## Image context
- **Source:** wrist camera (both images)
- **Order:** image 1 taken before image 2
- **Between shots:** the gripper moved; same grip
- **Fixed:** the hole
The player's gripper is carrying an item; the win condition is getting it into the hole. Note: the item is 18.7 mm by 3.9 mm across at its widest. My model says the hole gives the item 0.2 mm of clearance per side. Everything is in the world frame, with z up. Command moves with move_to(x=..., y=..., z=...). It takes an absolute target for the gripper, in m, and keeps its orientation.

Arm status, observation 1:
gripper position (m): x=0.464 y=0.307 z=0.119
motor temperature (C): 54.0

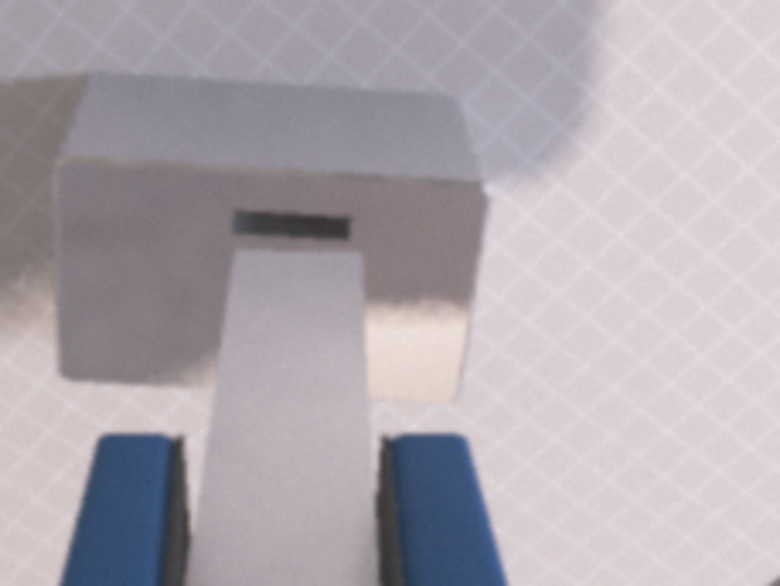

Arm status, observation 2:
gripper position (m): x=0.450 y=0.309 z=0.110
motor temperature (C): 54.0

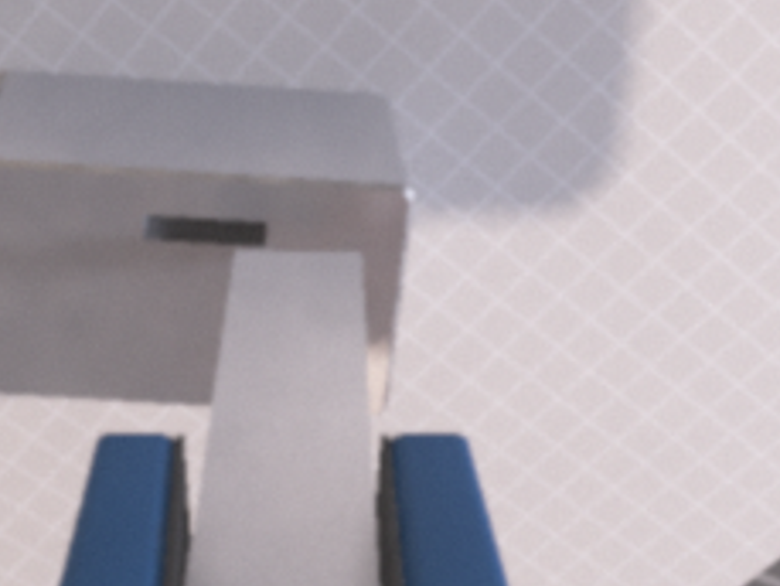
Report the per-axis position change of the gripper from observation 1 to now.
x=-0.014 y=0.002 z=-0.009
